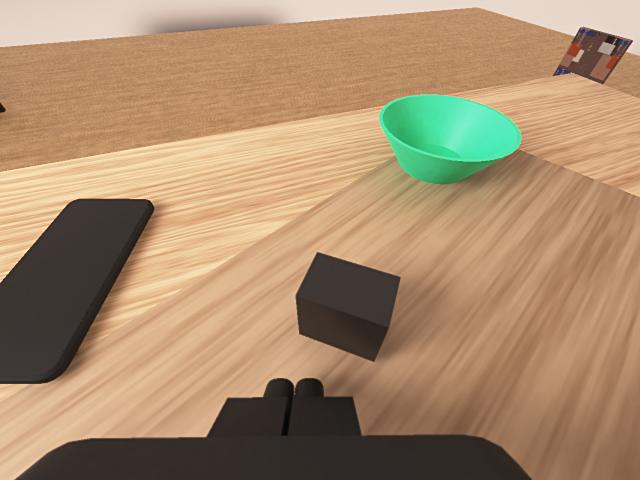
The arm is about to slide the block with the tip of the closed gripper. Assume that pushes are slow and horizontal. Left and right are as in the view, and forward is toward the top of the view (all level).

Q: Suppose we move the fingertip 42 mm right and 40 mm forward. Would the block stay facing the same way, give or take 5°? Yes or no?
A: No

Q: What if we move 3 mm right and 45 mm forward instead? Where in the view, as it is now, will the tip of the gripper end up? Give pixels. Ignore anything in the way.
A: (303, 305)

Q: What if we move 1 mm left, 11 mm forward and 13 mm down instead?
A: (294, 373)
